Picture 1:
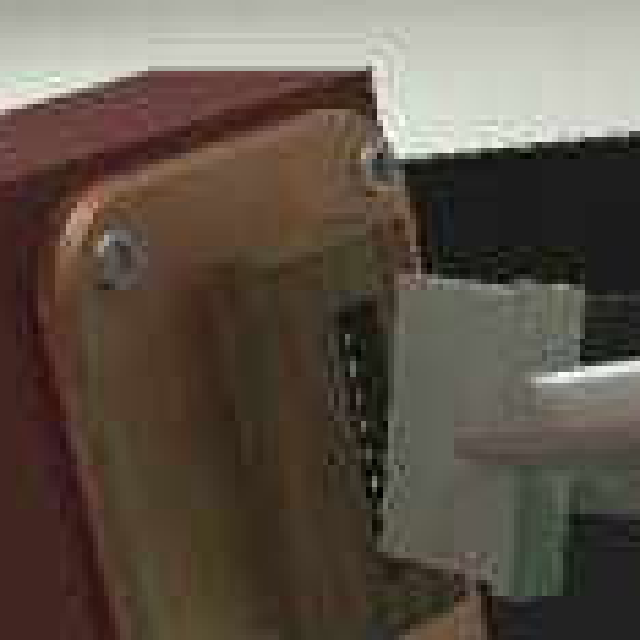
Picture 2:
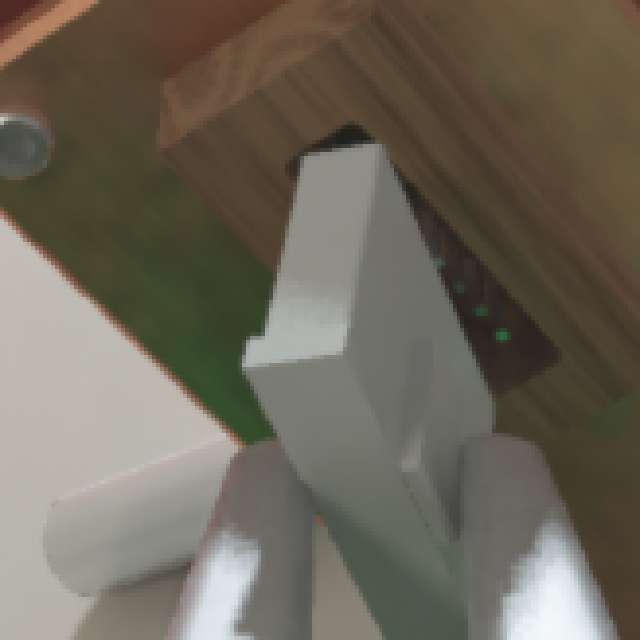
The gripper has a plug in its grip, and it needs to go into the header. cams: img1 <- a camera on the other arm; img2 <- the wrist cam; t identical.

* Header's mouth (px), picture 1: [380, 441]
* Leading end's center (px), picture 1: [410, 416]
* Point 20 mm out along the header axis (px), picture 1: [571, 458]
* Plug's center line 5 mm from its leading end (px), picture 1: [448, 424]
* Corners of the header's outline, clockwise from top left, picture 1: [332, 312], [376, 294], [425, 562], [384, 584]
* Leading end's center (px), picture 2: [403, 285]
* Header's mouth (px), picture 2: [428, 265]
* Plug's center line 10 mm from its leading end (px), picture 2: [384, 412]
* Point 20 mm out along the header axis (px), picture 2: [458, 493]
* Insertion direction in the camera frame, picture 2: [-0.06, -0.49, 0.87]
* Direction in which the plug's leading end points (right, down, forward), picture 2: [0.11, -0.59, 0.80]
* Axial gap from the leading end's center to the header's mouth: 4.2 mm
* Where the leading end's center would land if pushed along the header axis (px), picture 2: [398, 243]
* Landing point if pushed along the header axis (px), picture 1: [371, 413]

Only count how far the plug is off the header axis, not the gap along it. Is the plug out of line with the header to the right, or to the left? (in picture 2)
left

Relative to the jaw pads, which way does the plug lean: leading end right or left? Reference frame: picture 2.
Right

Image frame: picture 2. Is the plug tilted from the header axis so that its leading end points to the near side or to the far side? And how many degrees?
6° to the near side

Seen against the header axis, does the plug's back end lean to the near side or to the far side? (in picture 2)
Far side

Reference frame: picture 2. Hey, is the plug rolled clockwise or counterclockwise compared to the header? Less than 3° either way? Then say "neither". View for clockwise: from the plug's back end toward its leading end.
Clockwise

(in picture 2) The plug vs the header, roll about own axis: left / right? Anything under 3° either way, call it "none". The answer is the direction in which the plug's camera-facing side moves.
Right

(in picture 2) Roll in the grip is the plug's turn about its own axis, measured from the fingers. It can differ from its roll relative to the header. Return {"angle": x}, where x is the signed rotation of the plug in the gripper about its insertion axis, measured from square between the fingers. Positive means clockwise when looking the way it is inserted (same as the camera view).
{"angle": -18}

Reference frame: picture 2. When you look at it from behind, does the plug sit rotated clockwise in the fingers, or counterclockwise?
counterclockwise

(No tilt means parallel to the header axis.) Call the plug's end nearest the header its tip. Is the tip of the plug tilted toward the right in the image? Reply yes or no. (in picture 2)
yes

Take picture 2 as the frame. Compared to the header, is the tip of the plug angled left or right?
Right.

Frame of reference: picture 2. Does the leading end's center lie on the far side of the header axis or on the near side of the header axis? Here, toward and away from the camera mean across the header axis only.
Near side

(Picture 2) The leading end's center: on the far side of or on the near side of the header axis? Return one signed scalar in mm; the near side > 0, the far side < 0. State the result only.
+2.0

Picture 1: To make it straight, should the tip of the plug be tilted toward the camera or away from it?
The tip should be tilted 12° toward the camera.

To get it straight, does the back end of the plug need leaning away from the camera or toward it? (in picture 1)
Away from the camera
